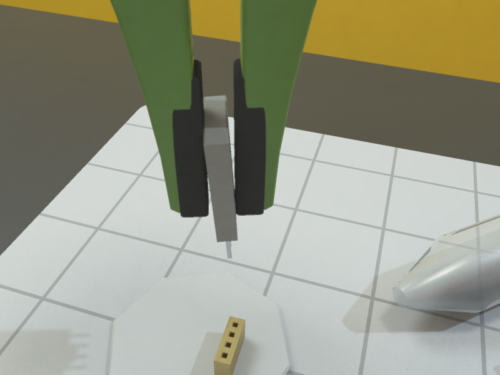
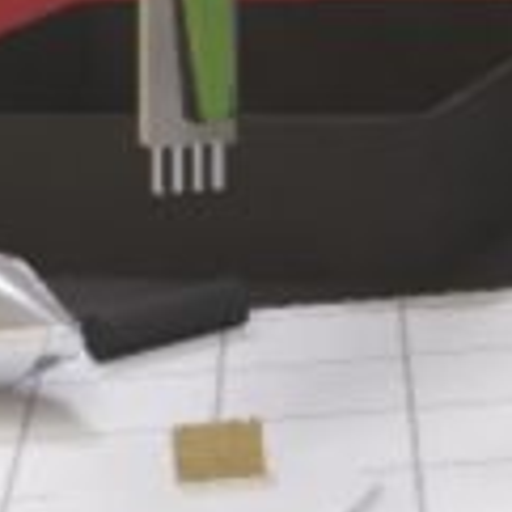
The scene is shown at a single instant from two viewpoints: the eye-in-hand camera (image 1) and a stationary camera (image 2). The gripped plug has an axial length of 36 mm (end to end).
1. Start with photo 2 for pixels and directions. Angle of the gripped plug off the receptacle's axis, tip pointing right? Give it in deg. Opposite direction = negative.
-5.3
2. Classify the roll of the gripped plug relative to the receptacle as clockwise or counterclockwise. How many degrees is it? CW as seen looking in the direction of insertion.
Counterclockwise, 19.1°
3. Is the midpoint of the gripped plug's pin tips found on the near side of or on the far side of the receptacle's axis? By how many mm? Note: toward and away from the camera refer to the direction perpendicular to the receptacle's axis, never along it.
0 mm
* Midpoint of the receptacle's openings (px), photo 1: (230, 339)
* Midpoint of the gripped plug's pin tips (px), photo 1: (228, 239)
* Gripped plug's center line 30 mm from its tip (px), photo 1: (217, 141)
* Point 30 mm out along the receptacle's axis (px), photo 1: (228, 271)
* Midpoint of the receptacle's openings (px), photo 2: (215, 425)
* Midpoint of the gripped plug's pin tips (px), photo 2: (187, 189)
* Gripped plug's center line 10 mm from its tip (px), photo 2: (187, 130)
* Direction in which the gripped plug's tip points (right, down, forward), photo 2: [-0.02, 0.93, 0.38]
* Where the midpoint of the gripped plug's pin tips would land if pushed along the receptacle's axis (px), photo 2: (211, 425)
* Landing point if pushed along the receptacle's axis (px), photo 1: (230, 336)
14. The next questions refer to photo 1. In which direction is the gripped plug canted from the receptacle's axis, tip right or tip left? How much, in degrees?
Right, 3.4°
